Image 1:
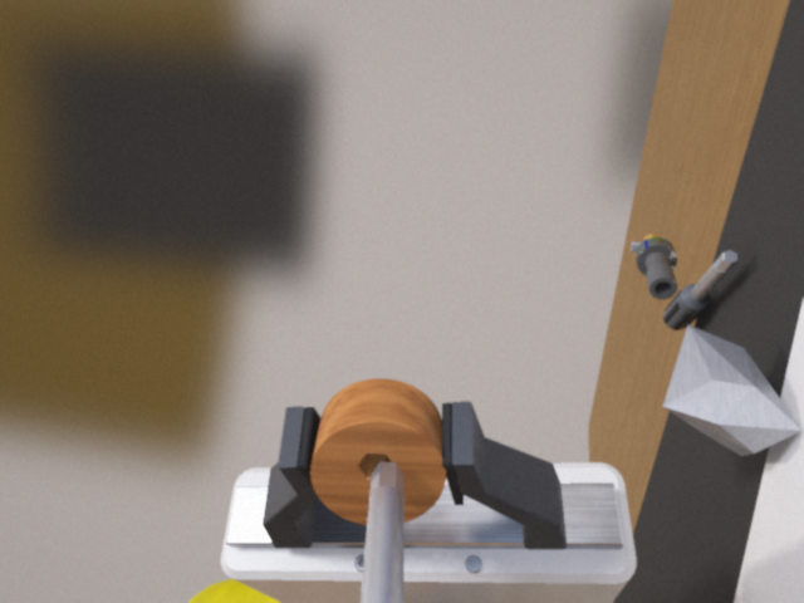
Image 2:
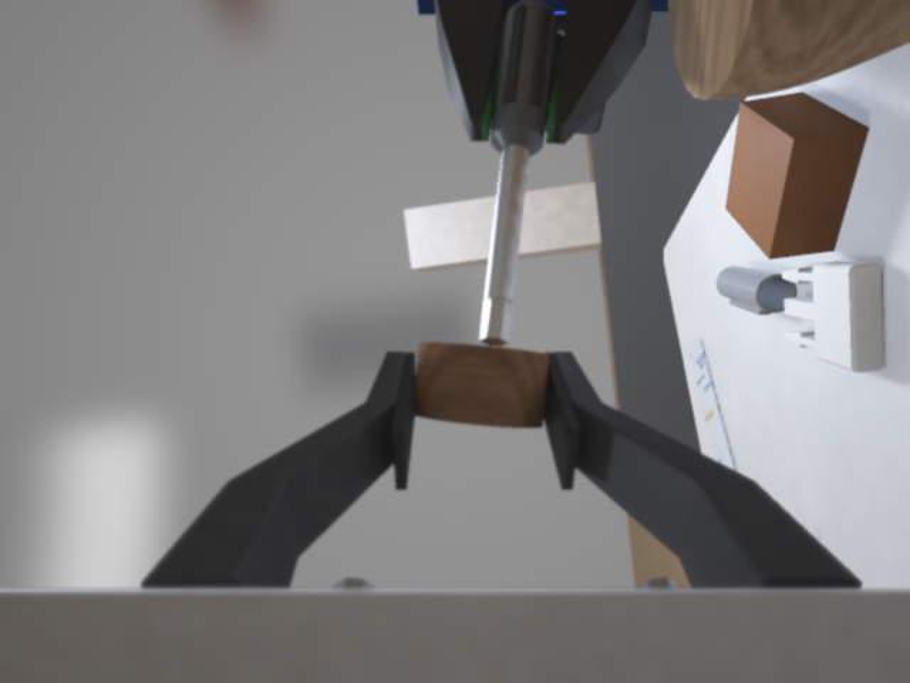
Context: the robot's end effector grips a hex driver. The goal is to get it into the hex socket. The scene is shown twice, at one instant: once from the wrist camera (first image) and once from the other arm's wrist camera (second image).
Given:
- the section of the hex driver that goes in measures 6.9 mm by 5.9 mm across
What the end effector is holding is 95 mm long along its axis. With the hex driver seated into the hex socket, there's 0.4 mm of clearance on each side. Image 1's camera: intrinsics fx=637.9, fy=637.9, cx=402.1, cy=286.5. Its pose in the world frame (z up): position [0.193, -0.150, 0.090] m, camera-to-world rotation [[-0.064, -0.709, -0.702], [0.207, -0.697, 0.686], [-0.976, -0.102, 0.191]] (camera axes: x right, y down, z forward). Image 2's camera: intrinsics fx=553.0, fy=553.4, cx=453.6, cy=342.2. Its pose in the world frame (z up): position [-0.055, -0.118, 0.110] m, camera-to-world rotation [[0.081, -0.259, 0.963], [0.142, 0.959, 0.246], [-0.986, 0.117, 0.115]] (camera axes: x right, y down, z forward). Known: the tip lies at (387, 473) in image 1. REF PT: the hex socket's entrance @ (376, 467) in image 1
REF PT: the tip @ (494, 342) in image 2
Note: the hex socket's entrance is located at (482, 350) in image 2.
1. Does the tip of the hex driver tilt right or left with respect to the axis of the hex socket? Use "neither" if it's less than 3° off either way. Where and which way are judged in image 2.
neither

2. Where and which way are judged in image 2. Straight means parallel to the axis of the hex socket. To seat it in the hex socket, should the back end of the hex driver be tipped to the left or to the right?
left

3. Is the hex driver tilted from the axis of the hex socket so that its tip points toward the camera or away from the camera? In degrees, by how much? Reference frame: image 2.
Toward, 11°

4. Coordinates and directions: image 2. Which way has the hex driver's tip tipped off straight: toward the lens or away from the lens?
Toward the lens, by 11°.
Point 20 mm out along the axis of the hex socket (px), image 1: (370, 540)
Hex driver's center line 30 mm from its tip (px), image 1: (383, 569)
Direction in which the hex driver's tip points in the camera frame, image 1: [0.00, -0.25, 0.97]
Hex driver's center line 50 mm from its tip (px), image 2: (515, 154)
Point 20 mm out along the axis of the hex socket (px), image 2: (489, 265)
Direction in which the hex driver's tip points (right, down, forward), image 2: [-0.13, 0.96, -0.25]
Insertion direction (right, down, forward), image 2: [-0.09, 0.99, -0.06]
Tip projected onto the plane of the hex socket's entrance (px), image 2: (493, 350)
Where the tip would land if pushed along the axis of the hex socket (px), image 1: (388, 467)
